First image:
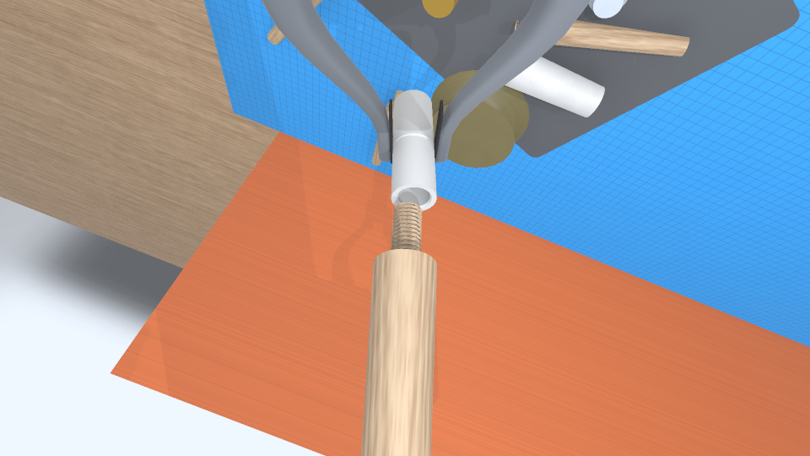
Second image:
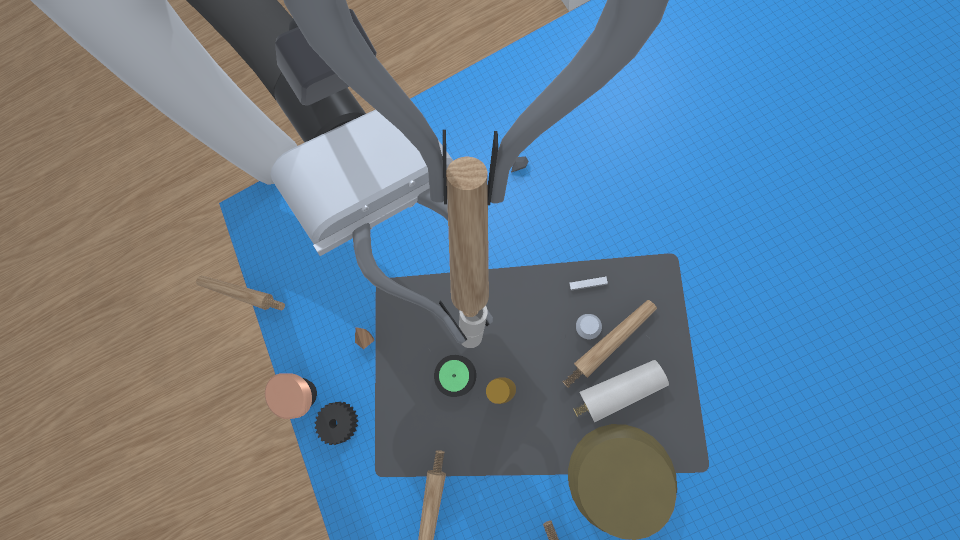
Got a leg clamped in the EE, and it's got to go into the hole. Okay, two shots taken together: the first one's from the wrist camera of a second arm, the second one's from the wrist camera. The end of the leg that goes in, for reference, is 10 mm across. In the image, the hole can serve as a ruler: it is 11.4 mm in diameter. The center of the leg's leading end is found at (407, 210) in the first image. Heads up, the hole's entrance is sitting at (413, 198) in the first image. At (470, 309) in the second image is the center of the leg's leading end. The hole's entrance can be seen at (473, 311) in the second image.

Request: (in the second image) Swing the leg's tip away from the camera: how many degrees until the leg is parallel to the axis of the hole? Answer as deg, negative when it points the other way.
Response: 0
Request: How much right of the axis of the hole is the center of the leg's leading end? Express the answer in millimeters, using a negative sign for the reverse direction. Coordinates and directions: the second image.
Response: -2.1
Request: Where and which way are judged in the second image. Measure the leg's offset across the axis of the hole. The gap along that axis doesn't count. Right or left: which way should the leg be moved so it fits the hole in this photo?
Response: right
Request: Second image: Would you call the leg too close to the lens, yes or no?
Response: Yes
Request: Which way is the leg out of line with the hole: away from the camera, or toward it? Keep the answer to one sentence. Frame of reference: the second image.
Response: It is out of line toward the camera.
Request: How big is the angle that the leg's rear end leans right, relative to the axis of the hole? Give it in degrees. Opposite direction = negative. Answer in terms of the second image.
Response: -3
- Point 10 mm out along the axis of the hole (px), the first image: (414, 221)
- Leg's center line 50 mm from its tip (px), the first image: (400, 355)
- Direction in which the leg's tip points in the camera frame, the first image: [0.04, -0.83, 0.56]
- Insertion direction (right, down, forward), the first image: [0.00, -0.84, 0.54]
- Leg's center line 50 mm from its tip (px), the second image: (469, 272)
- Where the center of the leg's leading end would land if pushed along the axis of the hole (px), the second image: (469, 312)
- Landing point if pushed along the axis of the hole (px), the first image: (407, 197)
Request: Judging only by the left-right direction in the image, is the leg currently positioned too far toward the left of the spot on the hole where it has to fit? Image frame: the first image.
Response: Yes
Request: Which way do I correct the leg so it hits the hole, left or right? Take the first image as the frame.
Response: right
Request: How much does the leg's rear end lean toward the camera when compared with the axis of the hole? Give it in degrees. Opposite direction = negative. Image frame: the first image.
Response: 1
